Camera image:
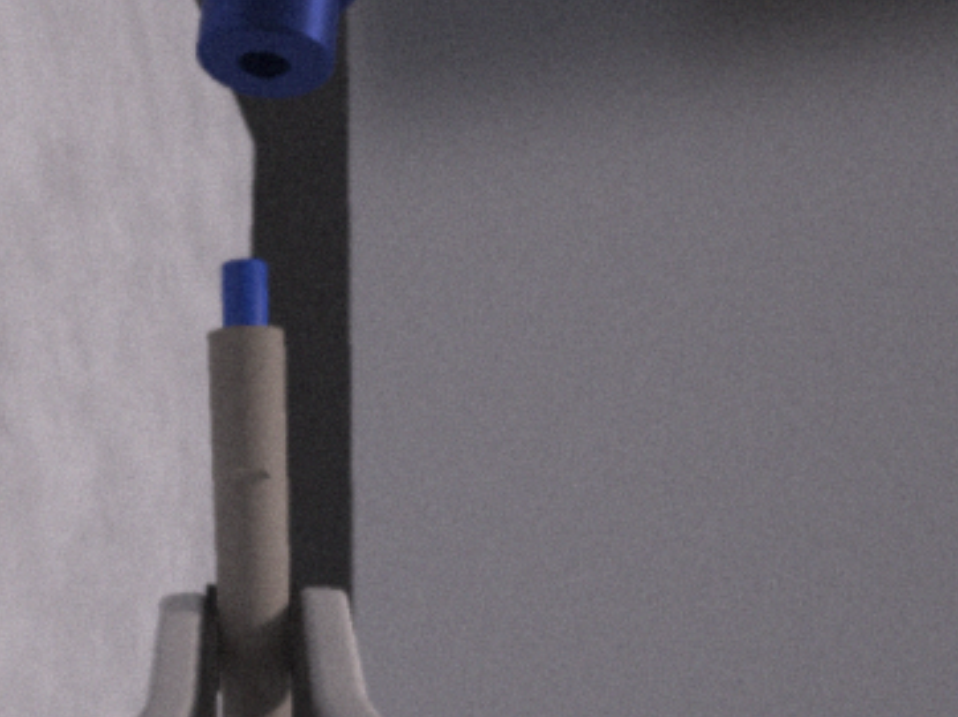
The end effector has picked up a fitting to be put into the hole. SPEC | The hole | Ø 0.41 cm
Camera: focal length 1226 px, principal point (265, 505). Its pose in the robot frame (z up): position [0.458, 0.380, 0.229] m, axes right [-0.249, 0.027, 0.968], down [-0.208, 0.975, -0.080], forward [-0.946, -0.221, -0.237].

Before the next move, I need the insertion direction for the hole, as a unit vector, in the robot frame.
[0.03, -0.99, 0.13]
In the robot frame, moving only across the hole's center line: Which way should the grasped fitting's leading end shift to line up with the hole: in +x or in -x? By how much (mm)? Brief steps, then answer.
Move right ≈ 0.0 mm, along [-0.31, 0.12, 0.94]
Move away from the camera ≈ -3.9 mm, along [-0.95, -0.07, -0.30]
x: 0.0 × -0.31 + -3.9 × -0.95 = 3.7 mm
Final answer: +x, 3.7 mm
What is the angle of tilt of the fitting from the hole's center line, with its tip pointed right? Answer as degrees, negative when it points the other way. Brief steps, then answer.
Tip at (243, 264)
30 mm back along its center line: (254, 646)
If it were straight, that would be at (203, 645)
The difference has a component of 51.6 px right
At about 13.17 px/mm, that's 51.6 / 13.17 = 3.9 mm
Its tail end leans asin(3.9 / 30) = 7° that way, so its tip points left
Final answer: -7
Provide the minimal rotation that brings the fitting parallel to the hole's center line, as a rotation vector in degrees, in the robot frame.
[-6, -1, -6]
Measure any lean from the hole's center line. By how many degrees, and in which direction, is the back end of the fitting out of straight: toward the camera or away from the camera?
4°, away from the camera
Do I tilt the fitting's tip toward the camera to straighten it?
No.
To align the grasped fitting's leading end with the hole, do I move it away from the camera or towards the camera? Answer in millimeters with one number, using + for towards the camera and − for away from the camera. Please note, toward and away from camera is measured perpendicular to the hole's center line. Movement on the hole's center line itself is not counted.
3.9
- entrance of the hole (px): (263, 65)
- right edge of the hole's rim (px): (289, 69)
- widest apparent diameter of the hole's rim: 52 px
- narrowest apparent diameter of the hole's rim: 27 px
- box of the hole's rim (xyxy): [238, 52, 289, 79]
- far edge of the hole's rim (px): (262, 78)
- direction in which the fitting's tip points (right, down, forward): [-0.03, -1.00, 0.08]
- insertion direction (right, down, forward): [0.10, -0.98, 0.16]
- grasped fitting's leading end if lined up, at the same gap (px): (244, 246)
